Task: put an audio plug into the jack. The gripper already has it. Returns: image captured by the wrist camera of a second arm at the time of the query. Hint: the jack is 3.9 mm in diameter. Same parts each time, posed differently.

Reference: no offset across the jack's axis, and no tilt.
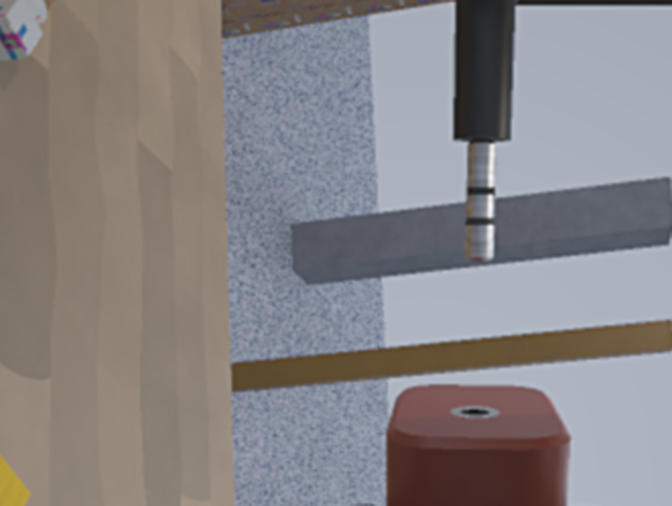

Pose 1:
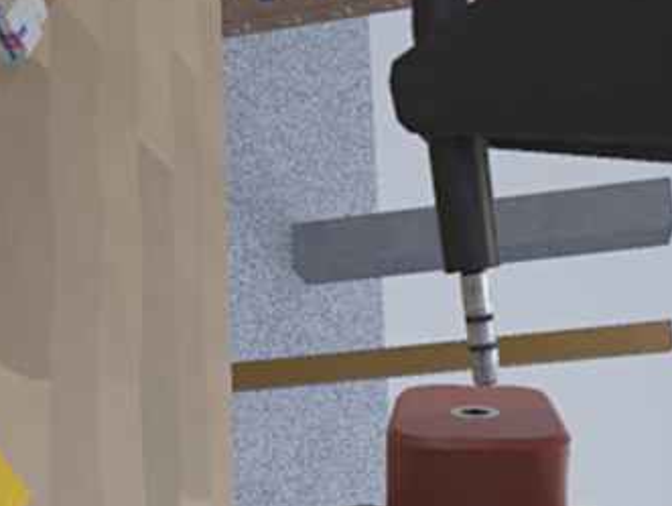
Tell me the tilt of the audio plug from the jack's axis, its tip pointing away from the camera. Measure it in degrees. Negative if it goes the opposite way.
-0.1

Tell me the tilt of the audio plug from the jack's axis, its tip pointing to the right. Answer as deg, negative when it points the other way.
8.7
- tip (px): (487, 383)

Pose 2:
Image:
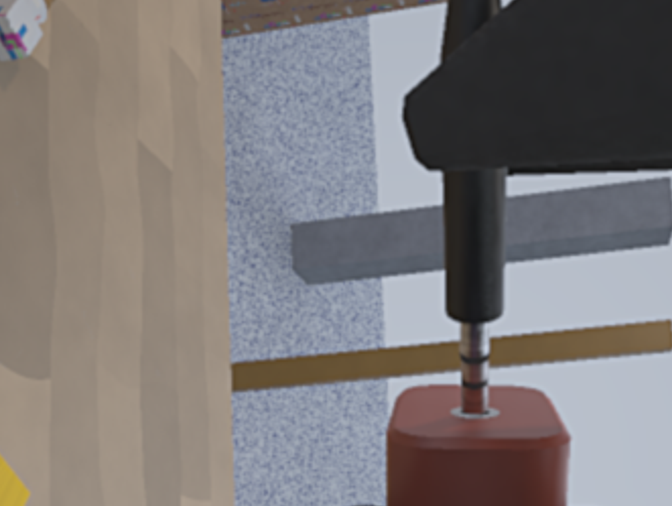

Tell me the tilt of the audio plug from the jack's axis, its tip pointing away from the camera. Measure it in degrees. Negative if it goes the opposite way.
19.5

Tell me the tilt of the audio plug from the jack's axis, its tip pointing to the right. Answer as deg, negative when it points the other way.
1.2
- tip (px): (474, 410)

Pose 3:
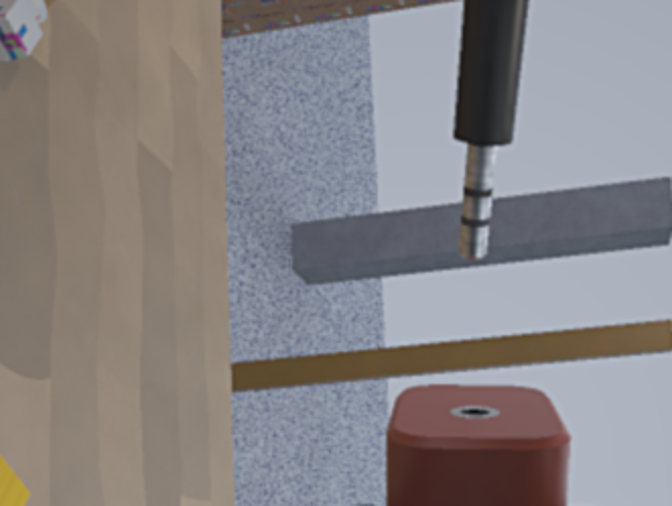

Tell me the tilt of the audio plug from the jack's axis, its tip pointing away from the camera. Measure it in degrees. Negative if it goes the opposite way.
16.7

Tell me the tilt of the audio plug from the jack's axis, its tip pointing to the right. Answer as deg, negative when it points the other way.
-4.2
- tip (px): (471, 256)

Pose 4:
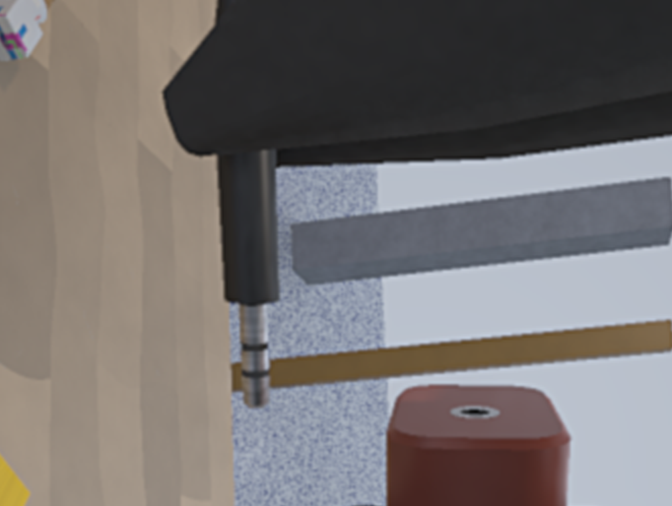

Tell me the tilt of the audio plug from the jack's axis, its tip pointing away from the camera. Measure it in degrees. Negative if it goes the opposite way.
4.2

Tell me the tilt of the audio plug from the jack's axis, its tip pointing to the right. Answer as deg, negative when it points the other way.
-1.0
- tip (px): (256, 406)

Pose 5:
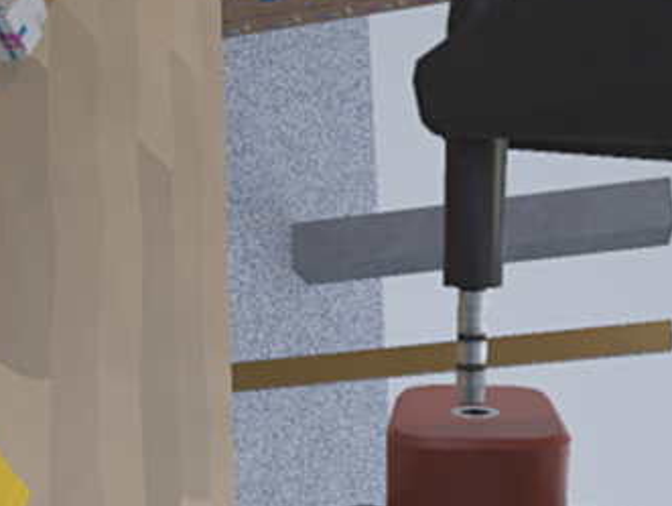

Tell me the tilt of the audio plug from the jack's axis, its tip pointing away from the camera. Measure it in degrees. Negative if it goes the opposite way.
0.0

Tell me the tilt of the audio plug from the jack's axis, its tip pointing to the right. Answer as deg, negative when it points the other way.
0.0
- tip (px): (469, 404)

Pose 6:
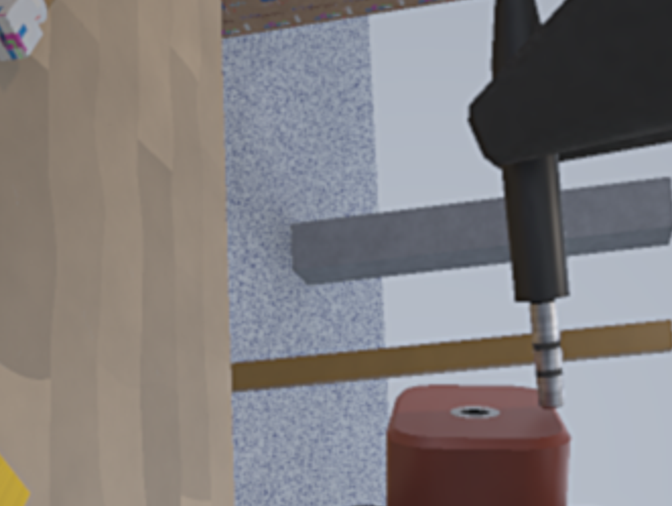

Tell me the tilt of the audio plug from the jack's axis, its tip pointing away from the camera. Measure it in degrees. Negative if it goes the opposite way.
-0.7

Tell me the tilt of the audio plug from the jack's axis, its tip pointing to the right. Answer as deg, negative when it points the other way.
8.1
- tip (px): (552, 407)

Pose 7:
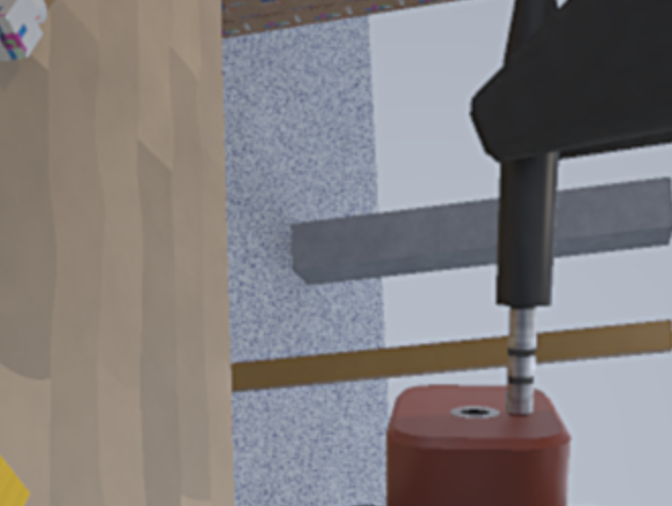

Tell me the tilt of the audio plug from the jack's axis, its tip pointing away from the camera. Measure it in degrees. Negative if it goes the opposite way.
0.0

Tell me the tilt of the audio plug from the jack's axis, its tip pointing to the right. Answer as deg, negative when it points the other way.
0.0
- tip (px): (518, 414)
